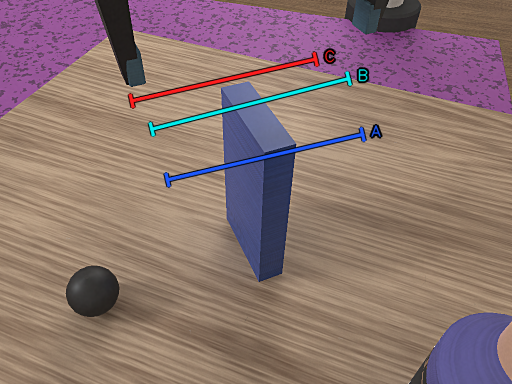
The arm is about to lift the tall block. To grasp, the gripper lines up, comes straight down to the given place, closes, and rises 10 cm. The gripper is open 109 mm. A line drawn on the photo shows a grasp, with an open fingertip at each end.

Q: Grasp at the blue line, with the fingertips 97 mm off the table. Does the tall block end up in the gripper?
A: Yes
